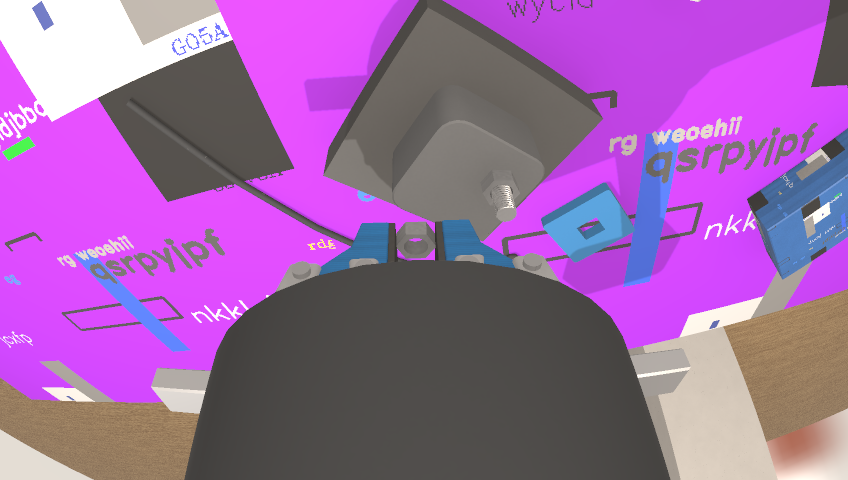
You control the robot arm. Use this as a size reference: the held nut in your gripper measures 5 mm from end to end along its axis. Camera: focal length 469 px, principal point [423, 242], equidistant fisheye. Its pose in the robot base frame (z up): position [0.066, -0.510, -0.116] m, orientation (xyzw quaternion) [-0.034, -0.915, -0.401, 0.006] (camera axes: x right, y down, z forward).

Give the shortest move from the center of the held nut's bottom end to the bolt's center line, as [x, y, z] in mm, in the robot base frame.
[-25.4, -4.8, 0.0]
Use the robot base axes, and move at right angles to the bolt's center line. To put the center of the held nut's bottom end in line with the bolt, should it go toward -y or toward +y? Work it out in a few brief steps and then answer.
Move to the right ≈ 25.7 mm, along [-1.00, -0.09, 0.00]
Move away from the viewer ≈ -2.5 mm, along [-0.09, 1.00, 0.00]
y: 25.7 × -0.09 + -2.5 × 1.0 = -4.8 mm
So: -y
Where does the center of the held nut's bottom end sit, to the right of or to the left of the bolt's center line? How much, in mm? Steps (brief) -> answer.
Leading end at [415, 233], bolt at [506, 214]
Gap along the axis ≈ 0.2 mm
Pushed straight on, it lands at [415, 232]
Its miss has a component of 92.9 px to the left
Scale that way ≈ 3.62 px/mm
Offset = 92.9 / 3.62 = 25.7 mm
So: left, 25.7 mm
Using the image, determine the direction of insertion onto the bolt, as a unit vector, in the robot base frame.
[0.00, 0.00, -1.00]
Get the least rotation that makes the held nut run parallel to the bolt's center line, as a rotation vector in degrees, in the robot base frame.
[0, 0, 0]
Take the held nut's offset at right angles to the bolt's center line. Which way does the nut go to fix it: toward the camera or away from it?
Toward the camera, 2.5 mm.
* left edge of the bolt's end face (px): [496, 216]
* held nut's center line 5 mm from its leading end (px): [415, 246]
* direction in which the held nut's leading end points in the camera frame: [-0.04, -0.73, 0.68]
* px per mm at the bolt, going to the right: 3.6
